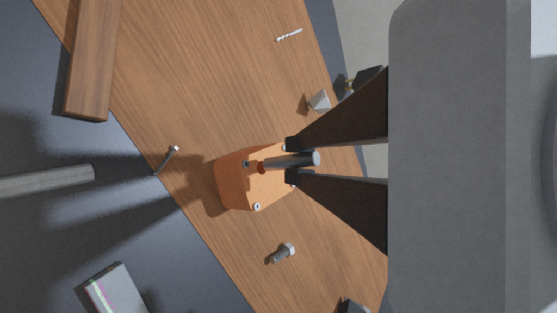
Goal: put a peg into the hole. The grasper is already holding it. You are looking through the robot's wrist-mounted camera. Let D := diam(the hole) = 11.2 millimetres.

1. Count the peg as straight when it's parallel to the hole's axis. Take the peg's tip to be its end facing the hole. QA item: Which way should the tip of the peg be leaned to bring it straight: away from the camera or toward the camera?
The tip should be leaned 5° away from the camera.
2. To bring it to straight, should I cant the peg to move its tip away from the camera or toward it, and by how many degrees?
Tip away from the camera, 5°
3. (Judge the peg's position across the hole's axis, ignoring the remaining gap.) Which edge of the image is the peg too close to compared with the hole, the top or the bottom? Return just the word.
top
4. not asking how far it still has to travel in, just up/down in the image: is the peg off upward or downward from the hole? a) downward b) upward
b
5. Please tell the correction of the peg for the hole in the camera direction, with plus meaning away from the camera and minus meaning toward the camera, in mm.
+2.8 mm
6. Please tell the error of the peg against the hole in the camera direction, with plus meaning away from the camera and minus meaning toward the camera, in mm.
-2.8 mm
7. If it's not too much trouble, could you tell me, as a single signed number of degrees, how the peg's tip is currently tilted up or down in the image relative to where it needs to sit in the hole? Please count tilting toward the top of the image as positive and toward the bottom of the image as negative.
-3°
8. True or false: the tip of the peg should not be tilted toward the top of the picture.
False
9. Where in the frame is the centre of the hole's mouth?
(261, 167)
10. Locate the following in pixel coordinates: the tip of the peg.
(266, 164)
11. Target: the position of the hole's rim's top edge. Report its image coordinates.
(261, 160)
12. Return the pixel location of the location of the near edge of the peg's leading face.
(262, 164)
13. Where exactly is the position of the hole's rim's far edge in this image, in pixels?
(266, 167)
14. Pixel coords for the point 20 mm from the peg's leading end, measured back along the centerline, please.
(288, 161)
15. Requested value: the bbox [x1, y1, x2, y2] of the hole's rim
[256, 160, 266, 174]
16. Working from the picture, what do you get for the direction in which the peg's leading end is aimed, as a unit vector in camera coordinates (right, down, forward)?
[-0.79, 0.11, 0.61]
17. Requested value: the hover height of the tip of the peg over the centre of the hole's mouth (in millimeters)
8.2 mm
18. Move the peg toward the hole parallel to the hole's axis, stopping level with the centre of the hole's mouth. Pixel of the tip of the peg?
(259, 164)
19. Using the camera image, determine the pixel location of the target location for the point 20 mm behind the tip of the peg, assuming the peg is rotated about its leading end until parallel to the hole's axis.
(286, 163)
